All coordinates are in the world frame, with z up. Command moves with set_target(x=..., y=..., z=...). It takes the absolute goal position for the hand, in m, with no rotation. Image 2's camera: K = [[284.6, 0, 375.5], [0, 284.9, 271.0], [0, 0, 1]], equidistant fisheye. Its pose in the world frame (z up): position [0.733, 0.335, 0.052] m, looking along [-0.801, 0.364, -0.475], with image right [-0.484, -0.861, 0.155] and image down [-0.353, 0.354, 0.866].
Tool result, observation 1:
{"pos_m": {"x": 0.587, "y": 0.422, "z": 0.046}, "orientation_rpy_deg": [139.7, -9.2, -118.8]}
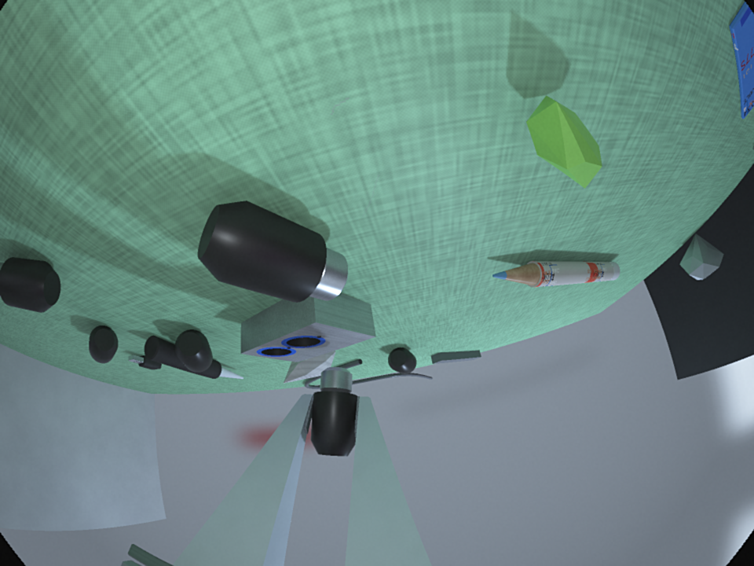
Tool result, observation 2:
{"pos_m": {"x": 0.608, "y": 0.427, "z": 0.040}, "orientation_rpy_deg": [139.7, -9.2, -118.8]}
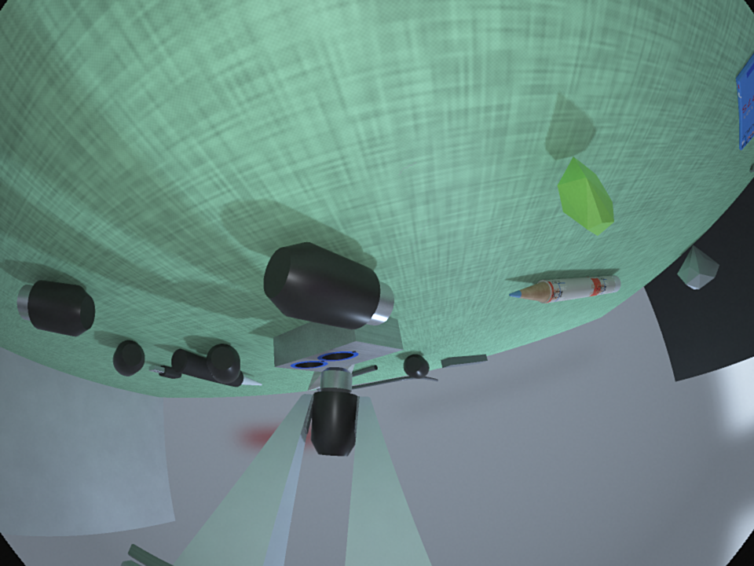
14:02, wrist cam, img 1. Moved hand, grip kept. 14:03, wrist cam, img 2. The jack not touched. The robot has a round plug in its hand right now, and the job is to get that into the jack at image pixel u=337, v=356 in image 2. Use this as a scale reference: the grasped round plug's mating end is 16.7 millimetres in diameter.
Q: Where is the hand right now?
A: {"x": 0.608, "y": 0.427, "z": 0.040}

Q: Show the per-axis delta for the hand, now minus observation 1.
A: {"x": 0.021, "y": 0.005, "z": -0.006}

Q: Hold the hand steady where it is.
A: set_target(x=0.608, y=0.427, z=0.040)
